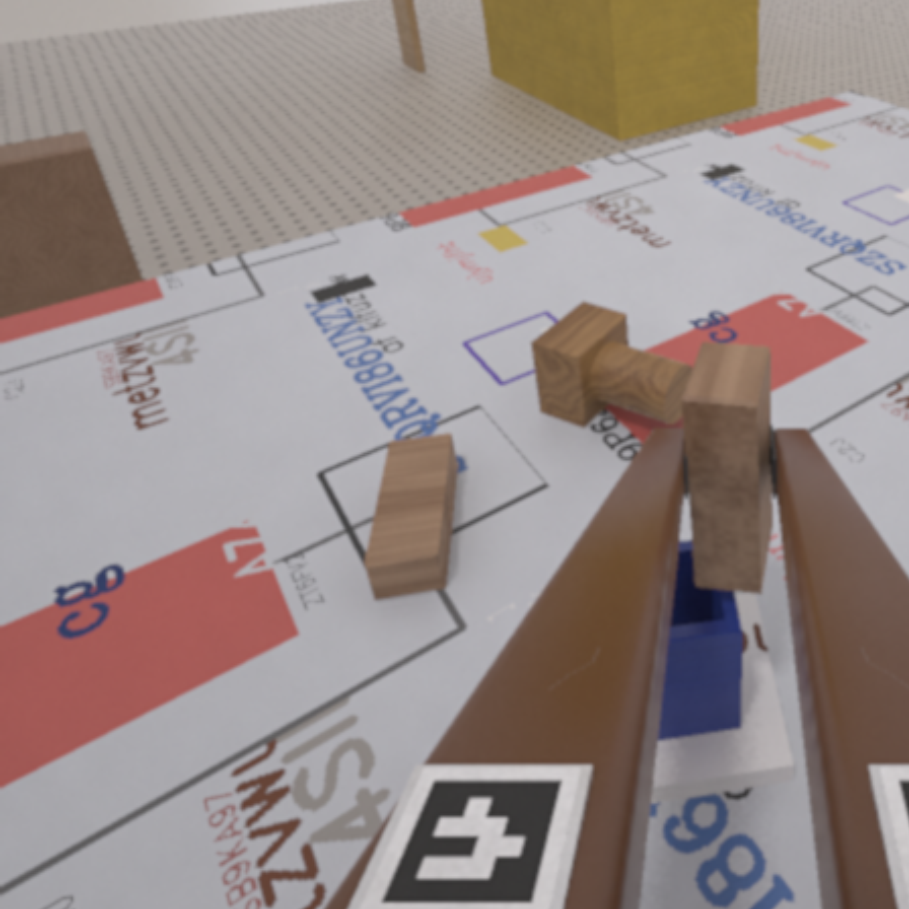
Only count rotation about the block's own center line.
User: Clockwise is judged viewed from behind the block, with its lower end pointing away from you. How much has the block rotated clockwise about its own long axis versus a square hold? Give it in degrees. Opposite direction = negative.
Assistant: +10

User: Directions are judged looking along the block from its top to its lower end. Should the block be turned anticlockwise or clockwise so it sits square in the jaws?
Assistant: Anticlockwise

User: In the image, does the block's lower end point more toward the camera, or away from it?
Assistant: Away
